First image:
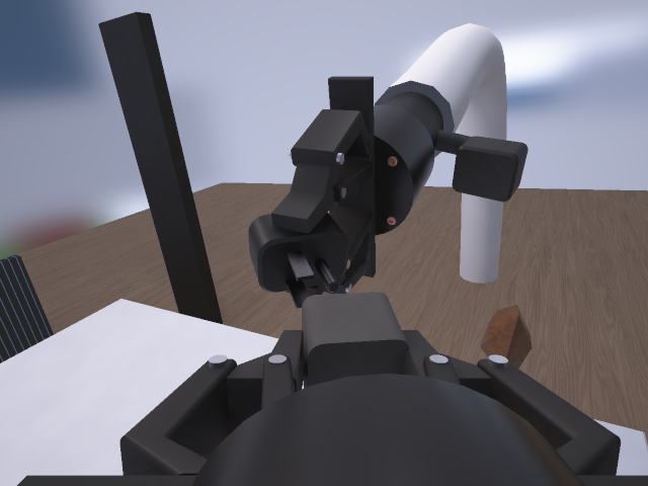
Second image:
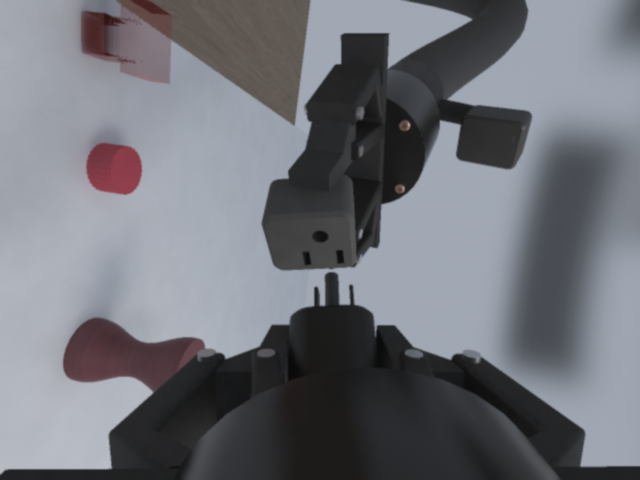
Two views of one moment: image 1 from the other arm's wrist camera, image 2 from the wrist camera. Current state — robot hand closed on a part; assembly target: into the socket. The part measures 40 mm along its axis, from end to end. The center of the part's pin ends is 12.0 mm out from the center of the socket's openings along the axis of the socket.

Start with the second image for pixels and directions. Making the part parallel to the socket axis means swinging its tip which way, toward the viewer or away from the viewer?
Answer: away
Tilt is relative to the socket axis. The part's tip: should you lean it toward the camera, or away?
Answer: away
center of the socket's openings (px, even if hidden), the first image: (338, 319)
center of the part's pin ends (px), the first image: (318, 290)
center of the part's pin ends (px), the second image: (332, 282)
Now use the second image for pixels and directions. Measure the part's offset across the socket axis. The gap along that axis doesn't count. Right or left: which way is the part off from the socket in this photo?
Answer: It's off to the right.
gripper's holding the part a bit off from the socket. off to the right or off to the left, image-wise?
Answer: to the right
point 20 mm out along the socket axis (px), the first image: (330, 284)
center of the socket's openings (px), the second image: (322, 248)
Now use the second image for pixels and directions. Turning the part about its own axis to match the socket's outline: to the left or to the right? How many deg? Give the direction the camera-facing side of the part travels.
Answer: 0 degrees
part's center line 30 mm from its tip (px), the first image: (296, 247)
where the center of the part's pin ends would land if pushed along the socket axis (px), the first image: (323, 311)
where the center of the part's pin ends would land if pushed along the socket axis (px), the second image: (333, 258)
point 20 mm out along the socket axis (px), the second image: (320, 290)
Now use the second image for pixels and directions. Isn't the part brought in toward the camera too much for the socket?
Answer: No
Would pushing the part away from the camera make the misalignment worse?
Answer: Yes
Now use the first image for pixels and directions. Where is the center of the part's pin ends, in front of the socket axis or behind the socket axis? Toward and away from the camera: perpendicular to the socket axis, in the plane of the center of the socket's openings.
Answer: in front
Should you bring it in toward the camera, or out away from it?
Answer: Out away from it
